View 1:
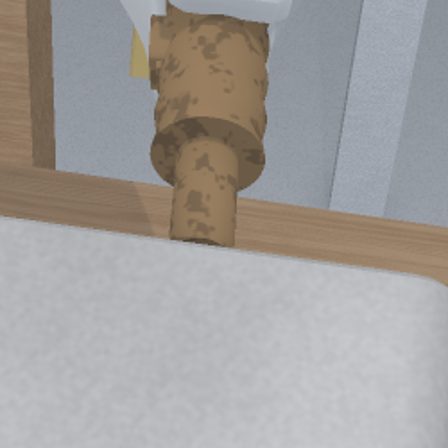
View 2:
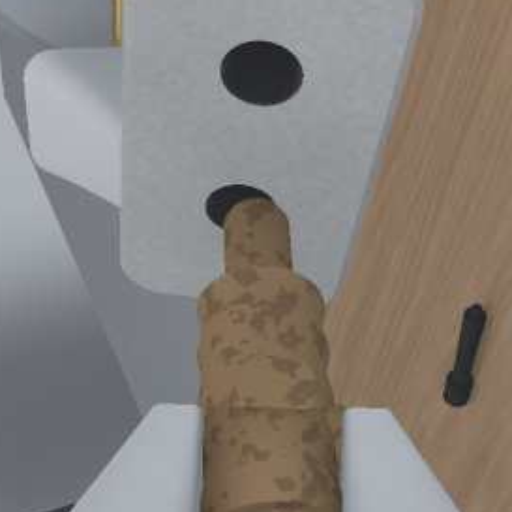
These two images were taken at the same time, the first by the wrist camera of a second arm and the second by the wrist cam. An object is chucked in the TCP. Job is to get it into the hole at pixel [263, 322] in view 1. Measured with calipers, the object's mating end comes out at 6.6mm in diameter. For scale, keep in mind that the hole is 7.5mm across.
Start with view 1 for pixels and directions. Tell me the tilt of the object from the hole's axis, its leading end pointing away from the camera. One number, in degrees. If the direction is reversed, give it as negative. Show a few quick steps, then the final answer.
Leading end at [200, 254]
30 mm back along its center line: [216, 37]
If it were straight, that would be at [243, 25]
The difference has a component of 15.7 px farther from the camera
At about 6.57 px/mm, that's 15.7 / 6.57 = 2.4 mm
Its back end leans asin(2.4 / 30) = 5° that way, so its leading end points closer to the camera
Final answer: -5
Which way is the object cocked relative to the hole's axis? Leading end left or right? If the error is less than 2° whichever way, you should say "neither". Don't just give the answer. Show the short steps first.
Leading end at [200, 254]
30 mm back along its center line: [216, 37]
If it were straight, that would be at [243, 25]
The difference has a component of 25.4 px left
At about 8.98 px/mm, that's 25.4 / 8.98 = 2.8 mm
Its back end leans asin(2.8 / 30) = 5° that way, so its leading end points right
Final answer: Right
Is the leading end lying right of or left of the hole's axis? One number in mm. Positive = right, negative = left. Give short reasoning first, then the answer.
Leading end at [200, 254], hole at [263, 322]
Gap along the axis ≈ 7.2 mm
Pushed straight in, it lands at [188, 317]
Its miss has a component of 74.6 px left
Scale that way ≈ 10.33 px/mm
Offset = 74.6 / 10.33 = 7.2 mm
Final answer: -7.2
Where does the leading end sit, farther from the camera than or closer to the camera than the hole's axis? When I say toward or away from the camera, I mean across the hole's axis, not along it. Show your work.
View 1: leading end at [200, 254], hole at [263, 322]
View 2: leading end at [256, 217], hole at [241, 209]
Let g be the gap along the axis, d the offset away from view 1's camera, and s the offset to the right in view 1
s ≈ -7.2 mm
In view 1 it looks 5.7 mm out along the axis: 0.88 g - 0.48 d - 0.02 s = 5.7
In view 2 it looks 1.5 mm across the axis (right is positive): 1.0 d + 0.01 s = 1.5
Solving: g = 7.2 mm, d = 1.6 mm
Final answer: Farther
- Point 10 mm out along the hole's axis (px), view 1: [277, 235]
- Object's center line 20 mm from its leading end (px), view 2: [264, 373]
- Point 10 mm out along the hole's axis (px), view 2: [236, 282]
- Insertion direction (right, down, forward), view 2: [0.00, -0.87, 0.49]
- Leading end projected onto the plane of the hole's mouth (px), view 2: [259, 164]
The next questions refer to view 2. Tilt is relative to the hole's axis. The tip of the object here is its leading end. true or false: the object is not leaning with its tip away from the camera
false
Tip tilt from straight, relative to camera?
5° away from the camera.
